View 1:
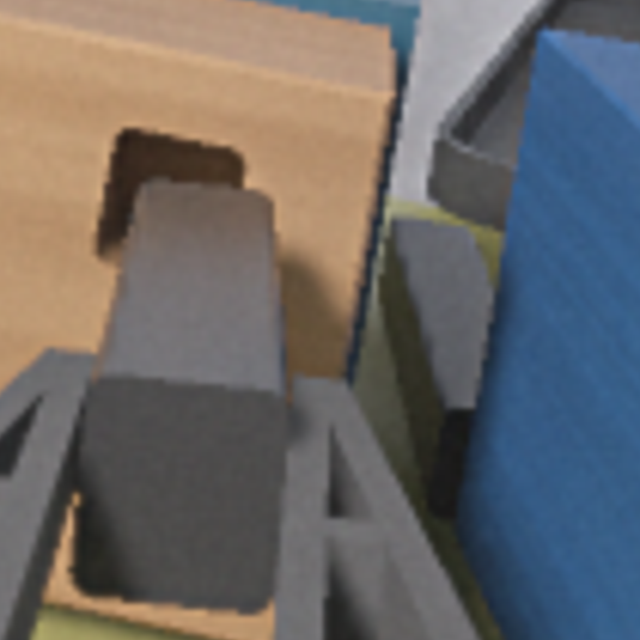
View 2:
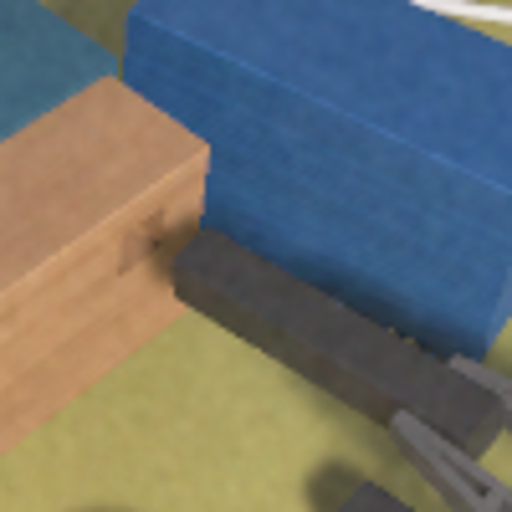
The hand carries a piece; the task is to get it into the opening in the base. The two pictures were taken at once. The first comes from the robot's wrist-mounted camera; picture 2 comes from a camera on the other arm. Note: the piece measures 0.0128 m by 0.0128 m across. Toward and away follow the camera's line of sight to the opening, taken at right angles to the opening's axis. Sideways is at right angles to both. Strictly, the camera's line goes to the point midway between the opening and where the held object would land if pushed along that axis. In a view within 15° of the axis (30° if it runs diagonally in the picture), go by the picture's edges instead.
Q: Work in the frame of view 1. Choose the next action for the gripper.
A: Swing the piece's rear end 7° to the far side, pivoting on its tip. Turn it 5° clockwise, as seen from its rear end. Shift the piece 0.0040 m left. Then guide it straight in.
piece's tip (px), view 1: (200, 257)
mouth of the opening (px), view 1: (170, 206)
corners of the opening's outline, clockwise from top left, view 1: (116, 123), (249, 151), (224, 290), (90, 261)
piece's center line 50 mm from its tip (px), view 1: (188, 402)
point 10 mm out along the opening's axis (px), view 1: (161, 238)
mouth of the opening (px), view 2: (142, 241)
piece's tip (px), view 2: (192, 262)
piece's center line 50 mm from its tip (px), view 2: (390, 381)
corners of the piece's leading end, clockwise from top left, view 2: (169, 260), (210, 223), (213, 264), (174, 301)
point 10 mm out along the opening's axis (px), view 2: (177, 267)
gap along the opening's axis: 0.0108 m
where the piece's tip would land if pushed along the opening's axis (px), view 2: (154, 234)
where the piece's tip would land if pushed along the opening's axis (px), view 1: (208, 222)
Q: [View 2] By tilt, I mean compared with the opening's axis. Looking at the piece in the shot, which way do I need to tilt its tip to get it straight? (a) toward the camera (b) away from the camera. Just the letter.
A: a
